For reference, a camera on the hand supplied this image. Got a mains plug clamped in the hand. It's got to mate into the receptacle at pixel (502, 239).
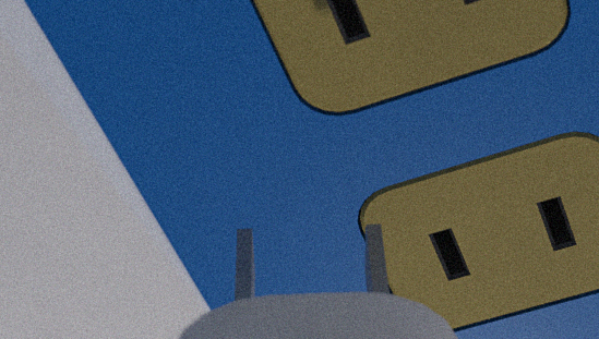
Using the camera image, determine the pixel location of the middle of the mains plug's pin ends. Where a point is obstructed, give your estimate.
(309, 246)

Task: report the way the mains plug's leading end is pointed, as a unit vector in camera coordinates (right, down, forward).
[-0.05, -0.57, 0.82]

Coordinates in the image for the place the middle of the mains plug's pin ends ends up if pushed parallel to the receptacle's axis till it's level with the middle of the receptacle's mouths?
(311, 178)

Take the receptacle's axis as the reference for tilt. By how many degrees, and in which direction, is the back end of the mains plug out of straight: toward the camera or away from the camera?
4.1°, away from the camera

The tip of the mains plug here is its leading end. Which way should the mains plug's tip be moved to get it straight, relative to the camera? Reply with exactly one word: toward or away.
away

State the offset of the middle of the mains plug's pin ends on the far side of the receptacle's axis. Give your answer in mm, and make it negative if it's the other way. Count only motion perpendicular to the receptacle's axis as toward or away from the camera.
-11

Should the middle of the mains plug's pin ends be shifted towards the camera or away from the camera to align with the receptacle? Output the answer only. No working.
away

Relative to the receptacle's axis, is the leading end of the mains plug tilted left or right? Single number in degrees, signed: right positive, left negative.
-2.6

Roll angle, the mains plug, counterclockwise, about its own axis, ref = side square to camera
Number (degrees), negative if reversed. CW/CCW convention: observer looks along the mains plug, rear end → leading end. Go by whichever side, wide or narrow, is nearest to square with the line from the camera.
-1.0

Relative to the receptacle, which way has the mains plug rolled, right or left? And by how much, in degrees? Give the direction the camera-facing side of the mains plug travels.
20.9 deg right

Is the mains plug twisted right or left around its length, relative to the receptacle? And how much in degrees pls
20.9 deg right
